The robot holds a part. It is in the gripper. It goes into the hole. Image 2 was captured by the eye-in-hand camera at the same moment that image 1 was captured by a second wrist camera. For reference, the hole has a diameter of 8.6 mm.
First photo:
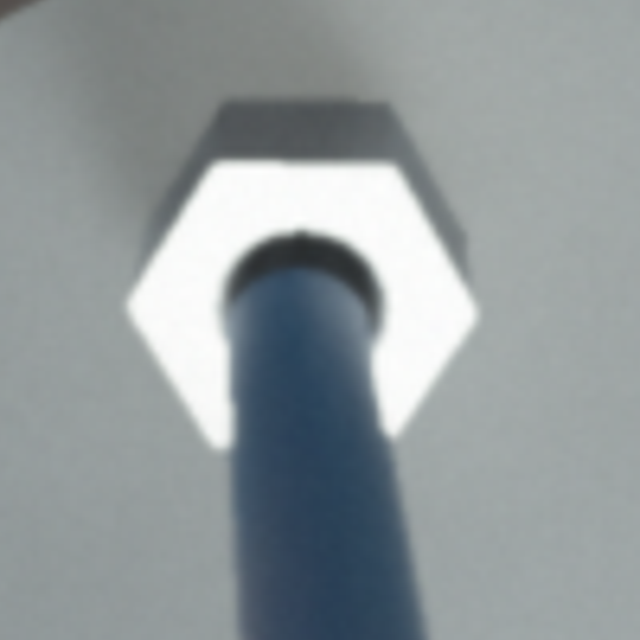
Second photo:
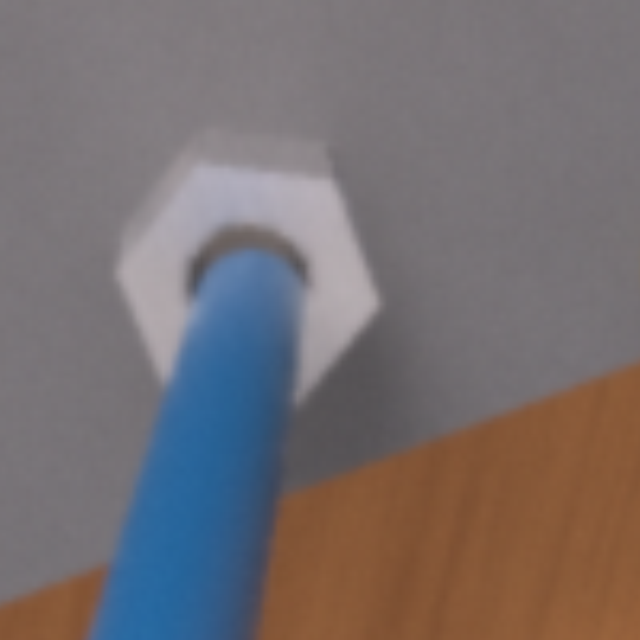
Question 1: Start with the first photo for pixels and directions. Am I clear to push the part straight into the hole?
Not yet. Swing the part's rear end 3.6° to the left, pivoting on its leading end. Then push it straight in.
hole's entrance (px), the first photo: [302, 309]
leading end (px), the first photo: [296, 339]
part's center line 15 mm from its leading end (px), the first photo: [311, 460]
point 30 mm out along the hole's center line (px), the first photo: [292, 565]
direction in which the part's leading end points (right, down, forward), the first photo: [-0.08, -0.33, 0.94]
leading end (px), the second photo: [250, 307]
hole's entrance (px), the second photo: [247, 288]
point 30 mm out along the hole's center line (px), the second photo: [247, 426]
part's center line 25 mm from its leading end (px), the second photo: [224, 421]
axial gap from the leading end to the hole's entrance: 4.4 mm
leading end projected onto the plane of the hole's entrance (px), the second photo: [250, 290]
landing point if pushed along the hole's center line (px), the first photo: [298, 308]
